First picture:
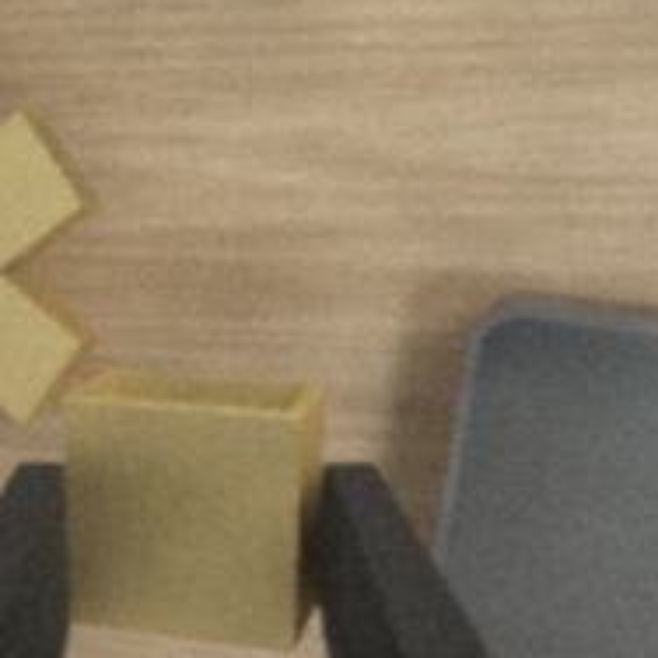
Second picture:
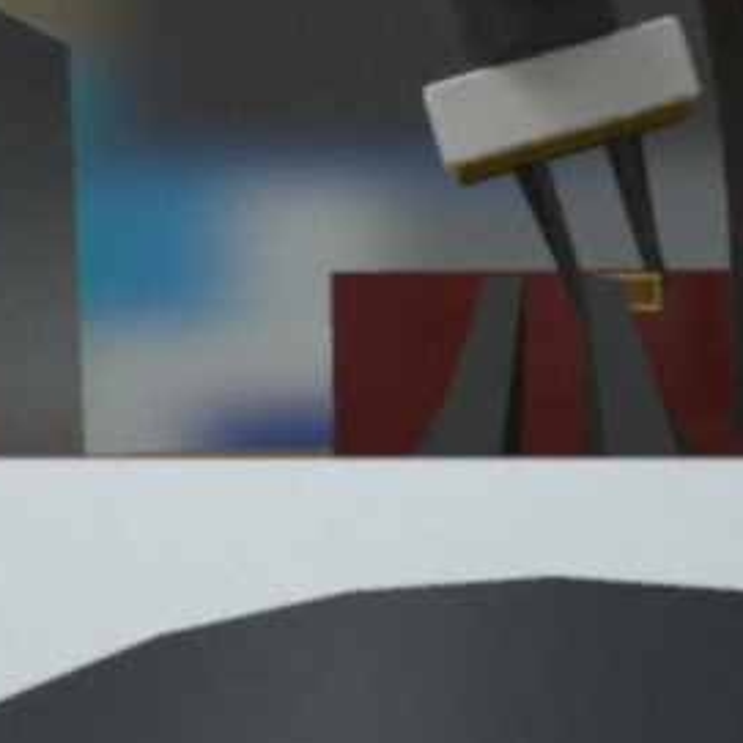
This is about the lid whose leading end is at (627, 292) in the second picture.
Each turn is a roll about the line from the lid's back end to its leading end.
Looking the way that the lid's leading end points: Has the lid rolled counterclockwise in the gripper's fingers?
Yes
